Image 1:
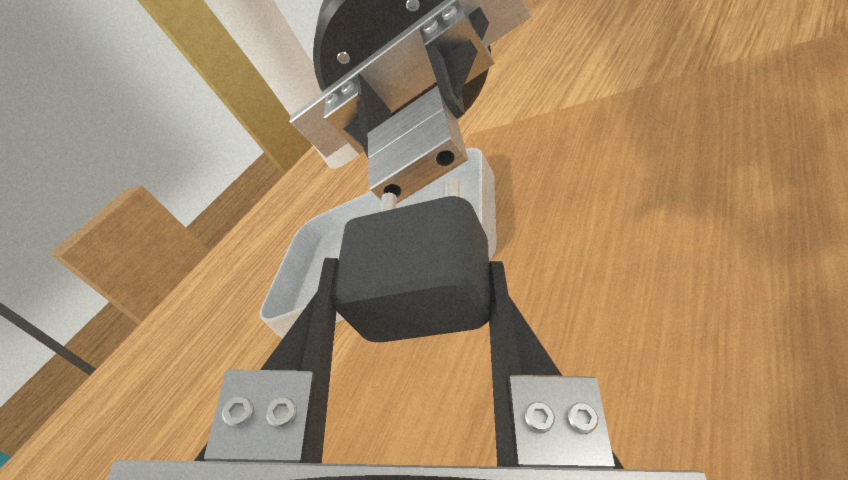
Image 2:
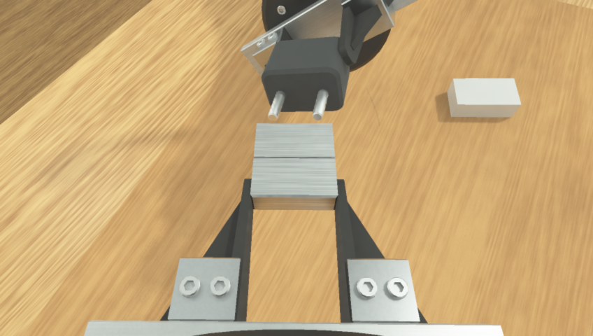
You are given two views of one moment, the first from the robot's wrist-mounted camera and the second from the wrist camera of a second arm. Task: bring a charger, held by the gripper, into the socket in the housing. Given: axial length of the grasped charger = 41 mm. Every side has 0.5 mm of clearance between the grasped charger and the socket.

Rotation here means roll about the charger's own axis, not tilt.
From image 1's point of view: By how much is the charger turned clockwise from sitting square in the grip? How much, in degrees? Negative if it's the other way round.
-23
